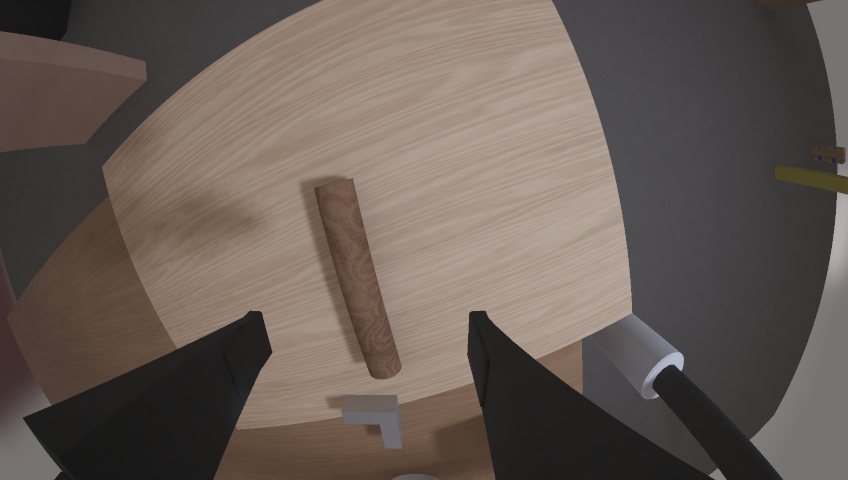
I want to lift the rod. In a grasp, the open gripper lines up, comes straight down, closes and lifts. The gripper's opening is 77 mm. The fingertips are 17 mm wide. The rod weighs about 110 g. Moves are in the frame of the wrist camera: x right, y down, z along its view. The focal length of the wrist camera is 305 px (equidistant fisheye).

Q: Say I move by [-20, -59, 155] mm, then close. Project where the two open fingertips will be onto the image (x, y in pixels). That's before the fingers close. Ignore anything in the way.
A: [332, 214] and [419, 211]

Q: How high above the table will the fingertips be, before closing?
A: 18 mm

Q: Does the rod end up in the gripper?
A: No

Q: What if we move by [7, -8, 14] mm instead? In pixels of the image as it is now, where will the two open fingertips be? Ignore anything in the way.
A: [295, 307] and [480, 305]

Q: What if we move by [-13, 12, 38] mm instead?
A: [282, 332] and [430, 334]

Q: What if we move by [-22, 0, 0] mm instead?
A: [223, 326] and [406, 334]

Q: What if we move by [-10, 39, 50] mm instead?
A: [301, 370] and [435, 373]
